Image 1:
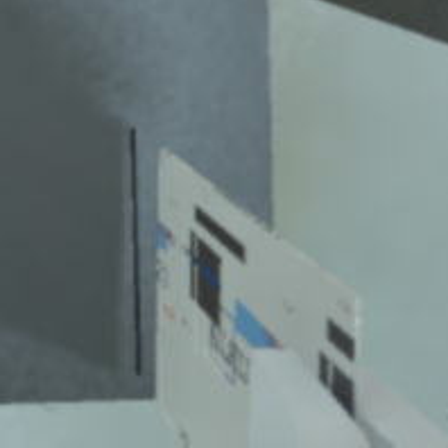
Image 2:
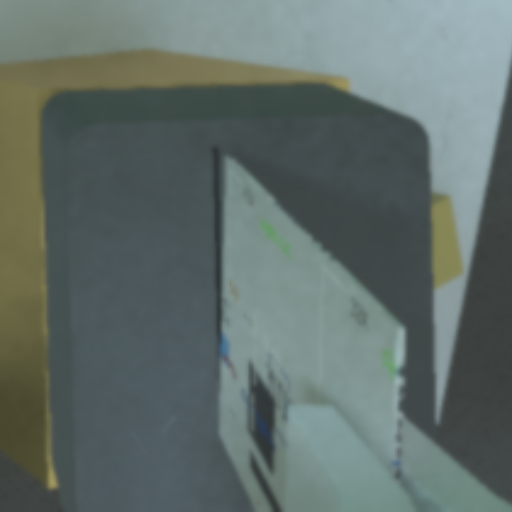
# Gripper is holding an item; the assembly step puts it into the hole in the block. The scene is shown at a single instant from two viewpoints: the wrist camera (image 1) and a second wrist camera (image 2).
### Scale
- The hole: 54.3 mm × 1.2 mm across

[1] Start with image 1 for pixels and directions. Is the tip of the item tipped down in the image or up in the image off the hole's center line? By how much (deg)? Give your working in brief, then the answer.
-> Tip at (159, 277)
30 mm back along its center line: (208, 335)
If it were straight, that would be at (200, 339)
The difference has a component of 3.8 px up in the image
At about 5.53 px/mm, that's 3.8 / 5.53 = 0.7 mm
Its rear end leans asin(0.7 / 30) = 1° that way, so its tip points down in the image
Answer: down, 1°

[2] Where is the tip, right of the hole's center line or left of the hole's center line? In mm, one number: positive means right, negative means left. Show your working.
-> Tip at (159, 277), hole at (135, 252)
Gap along the axis ≈ 11.8 mm
Pushed straight in, it lands at (146, 257)
Its miss has a component of 10.1 px right
Scale that way ≈ 4.57 px/mm
Offset = 10.1 / 4.57 = 2.2 mm
Answer: 2.2

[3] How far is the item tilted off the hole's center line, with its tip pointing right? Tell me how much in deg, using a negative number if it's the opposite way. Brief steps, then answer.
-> Tip at (159, 277)
30 mm back along its center line: (208, 335)
If it were straight, that would be at (200, 339)
The difference has a component of 7.8 px right
At about 5.57 px/mm, that's 7.8 / 5.57 = 1.4 mm
Its rear end leans asin(1.4 / 30) = 3° that way, so its tip points left
Answer: -3

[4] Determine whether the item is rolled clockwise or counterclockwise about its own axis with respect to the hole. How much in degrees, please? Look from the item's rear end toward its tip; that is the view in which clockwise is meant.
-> clockwise, 3°

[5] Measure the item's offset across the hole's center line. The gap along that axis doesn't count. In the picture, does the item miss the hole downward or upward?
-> It misses downward in the picture.

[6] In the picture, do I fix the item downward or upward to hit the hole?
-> Fix it upward in the picture.
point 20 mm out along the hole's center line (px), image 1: (158, 286)
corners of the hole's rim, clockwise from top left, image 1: (130, 133), (135, 133), (141, 370), (136, 370)
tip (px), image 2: (224, 294)
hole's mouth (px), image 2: (219, 281)
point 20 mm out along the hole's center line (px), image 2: (248, 315)
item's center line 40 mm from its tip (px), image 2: (283, 385)
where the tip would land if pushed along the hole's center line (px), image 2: (208, 275)

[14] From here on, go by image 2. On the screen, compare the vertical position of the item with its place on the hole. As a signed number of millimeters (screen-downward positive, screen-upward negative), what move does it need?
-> +1.2 mm
